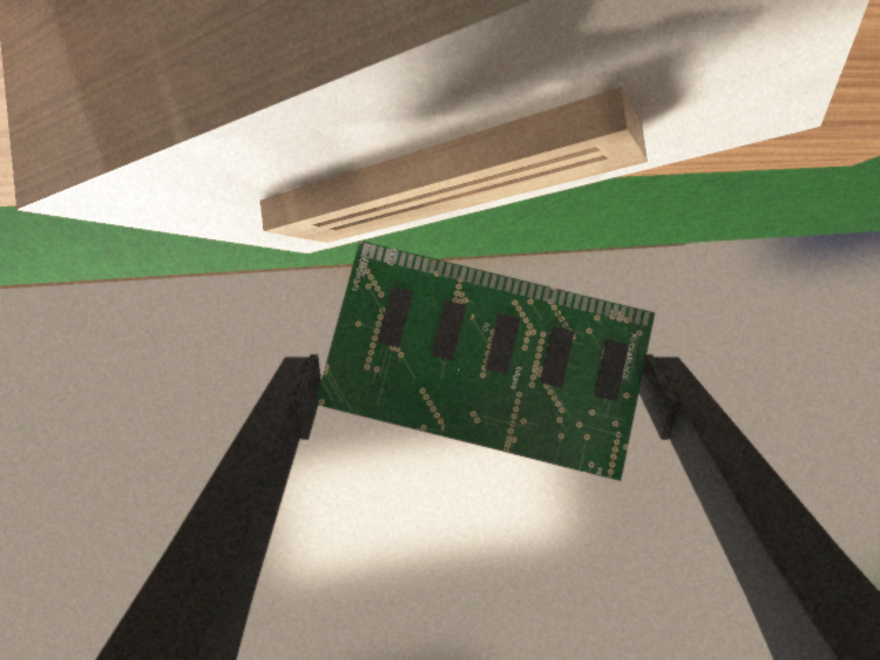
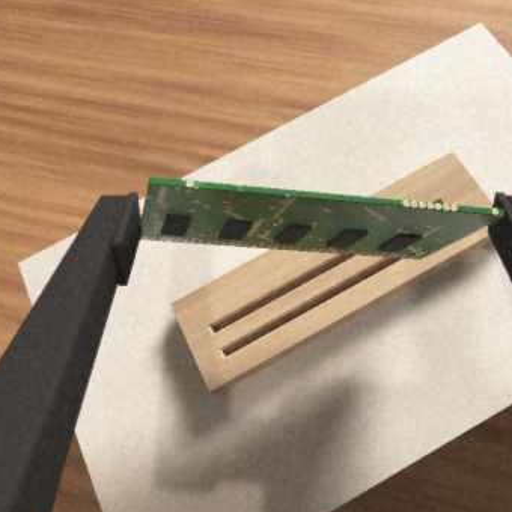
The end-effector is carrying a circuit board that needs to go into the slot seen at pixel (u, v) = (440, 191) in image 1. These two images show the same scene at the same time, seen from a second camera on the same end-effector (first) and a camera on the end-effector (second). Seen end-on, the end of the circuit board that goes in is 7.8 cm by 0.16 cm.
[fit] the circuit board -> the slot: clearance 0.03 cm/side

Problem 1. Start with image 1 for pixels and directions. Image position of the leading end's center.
[506, 276]
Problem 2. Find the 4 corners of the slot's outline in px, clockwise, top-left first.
[318, 223], [590, 149], [592, 151], [323, 224]
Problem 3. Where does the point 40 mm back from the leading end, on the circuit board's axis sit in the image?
[470, 429]
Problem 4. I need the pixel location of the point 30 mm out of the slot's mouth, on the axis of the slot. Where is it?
[455, 310]
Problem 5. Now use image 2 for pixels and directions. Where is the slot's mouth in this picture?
[342, 287]
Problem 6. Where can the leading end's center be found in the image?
[285, 247]
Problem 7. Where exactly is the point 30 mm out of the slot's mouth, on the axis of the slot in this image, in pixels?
[338, 255]
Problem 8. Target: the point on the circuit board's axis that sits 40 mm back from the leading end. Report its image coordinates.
[334, 202]
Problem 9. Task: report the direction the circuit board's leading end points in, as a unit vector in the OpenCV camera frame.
[-0.24, 0.35, 0.90]
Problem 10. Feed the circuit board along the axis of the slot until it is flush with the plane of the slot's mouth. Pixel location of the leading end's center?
[293, 272]
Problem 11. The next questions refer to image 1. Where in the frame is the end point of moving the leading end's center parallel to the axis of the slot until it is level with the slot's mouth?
[494, 190]
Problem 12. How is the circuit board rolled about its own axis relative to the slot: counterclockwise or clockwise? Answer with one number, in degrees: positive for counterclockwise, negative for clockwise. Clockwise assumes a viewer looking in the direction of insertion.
-28
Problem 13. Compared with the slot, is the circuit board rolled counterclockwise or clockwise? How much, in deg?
clockwise, 28 deg
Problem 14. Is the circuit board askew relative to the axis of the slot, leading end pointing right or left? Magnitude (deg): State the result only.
right, 21 deg
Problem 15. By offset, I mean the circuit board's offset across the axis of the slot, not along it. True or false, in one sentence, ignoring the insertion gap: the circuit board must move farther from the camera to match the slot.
False, it must not move farther from the camera.
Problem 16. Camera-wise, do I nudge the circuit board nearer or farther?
nearer
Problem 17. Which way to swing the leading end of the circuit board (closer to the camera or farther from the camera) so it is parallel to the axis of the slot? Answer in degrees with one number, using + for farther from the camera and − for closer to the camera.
-7
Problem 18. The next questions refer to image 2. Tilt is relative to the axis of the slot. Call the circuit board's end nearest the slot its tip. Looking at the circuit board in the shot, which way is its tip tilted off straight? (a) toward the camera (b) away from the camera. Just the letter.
b
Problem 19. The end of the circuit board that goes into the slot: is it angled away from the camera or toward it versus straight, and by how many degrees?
Away from the camera, 9°
